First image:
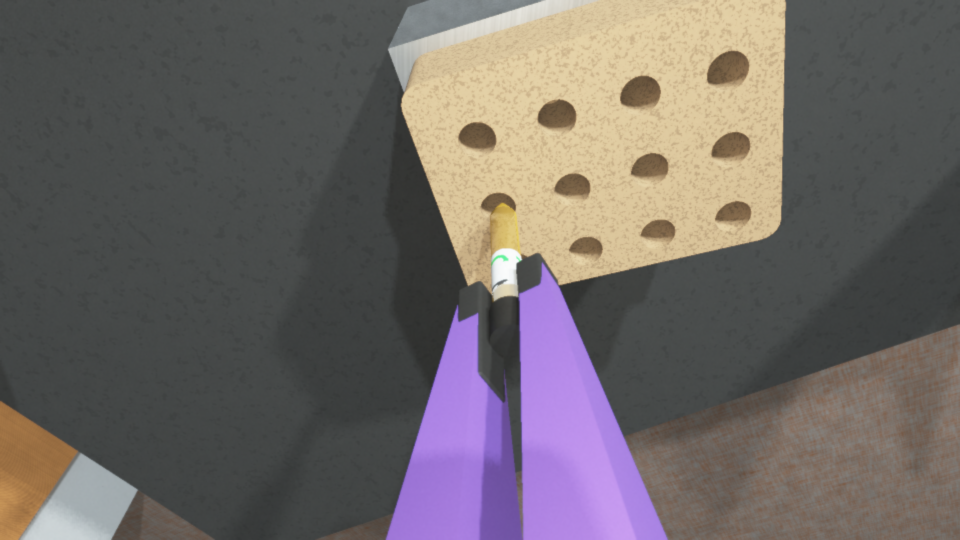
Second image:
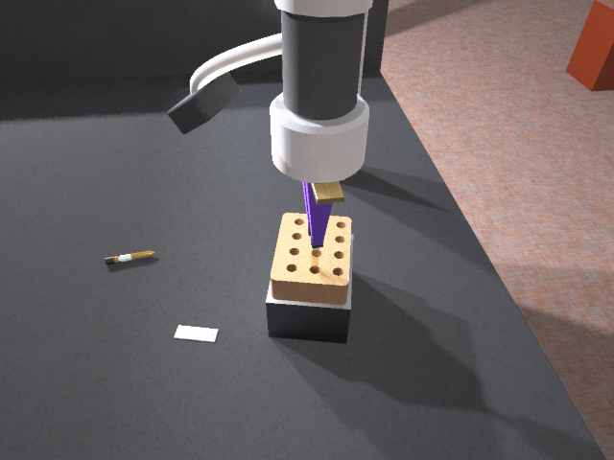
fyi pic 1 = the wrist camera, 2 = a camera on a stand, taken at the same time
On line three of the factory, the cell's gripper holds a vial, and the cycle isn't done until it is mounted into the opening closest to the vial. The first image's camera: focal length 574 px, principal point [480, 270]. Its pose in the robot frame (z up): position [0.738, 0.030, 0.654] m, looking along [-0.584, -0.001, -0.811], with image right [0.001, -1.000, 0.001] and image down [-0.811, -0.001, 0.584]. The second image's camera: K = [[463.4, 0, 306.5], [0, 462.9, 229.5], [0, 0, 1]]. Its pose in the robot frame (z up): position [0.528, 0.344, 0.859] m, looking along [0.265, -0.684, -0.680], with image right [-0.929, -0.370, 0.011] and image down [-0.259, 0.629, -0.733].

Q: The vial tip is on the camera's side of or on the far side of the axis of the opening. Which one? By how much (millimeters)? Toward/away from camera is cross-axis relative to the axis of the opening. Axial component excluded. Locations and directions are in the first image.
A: Camera's side, 0.9 mm

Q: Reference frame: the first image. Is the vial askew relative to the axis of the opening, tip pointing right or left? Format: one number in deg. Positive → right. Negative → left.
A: 0

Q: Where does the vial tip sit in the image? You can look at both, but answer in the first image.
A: [502, 205]

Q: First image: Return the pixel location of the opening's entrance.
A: [498, 208]

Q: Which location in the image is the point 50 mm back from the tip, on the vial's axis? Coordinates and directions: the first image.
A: [508, 299]

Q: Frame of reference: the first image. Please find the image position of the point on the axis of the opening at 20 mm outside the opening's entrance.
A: [500, 240]

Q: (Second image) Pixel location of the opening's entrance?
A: [314, 269]

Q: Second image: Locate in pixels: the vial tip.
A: [314, 268]

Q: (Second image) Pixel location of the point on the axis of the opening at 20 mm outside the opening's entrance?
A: [315, 257]

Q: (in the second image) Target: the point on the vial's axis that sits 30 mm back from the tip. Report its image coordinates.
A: [315, 249]

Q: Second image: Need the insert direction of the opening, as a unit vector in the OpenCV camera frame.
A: [-0.01, 0.73, 0.68]

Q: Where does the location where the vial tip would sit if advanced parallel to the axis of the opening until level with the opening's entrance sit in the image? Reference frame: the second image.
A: [314, 268]

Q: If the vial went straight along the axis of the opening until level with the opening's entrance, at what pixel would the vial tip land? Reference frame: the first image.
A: [502, 205]

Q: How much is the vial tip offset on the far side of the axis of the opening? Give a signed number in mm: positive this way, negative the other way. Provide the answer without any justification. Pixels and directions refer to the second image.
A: 1.6

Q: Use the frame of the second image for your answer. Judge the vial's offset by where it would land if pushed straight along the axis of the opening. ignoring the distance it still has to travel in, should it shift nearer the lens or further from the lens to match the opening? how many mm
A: nearer the lens, 1.6 mm

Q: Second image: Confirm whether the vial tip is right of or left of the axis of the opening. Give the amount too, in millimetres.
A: Left, 0.5 mm
